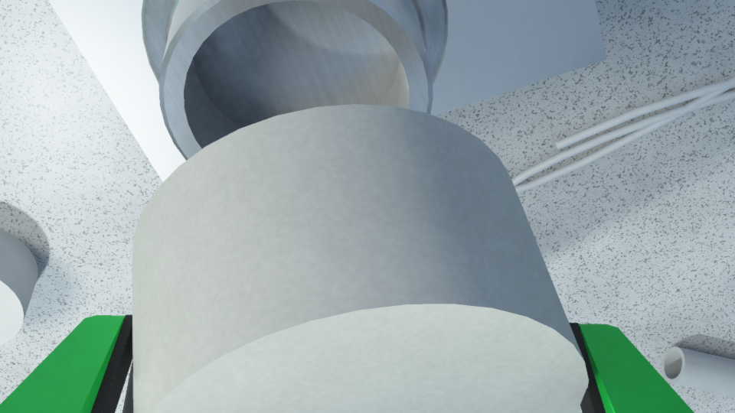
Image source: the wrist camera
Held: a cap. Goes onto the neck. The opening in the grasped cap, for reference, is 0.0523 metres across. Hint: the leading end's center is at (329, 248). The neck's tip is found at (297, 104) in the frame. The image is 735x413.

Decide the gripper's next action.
Tilt the cap's rear end 6.8° left and 9.9° to the near side, pivoting on its leading end. Move the cap 4.6 mm left and 2.0 mm to the far side. Then guide it straight on.
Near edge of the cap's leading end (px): (333, 103)
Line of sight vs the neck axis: 31.7°
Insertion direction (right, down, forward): [-0.07, -0.62, 0.78]
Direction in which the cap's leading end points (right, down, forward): [-0.18, -0.74, 0.65]
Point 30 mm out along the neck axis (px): (298, 203)
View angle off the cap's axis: 51.4°

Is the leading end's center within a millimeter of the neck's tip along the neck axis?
No
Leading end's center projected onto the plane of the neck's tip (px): (322, 95)
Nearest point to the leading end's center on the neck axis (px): (299, 259)
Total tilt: 12.0°
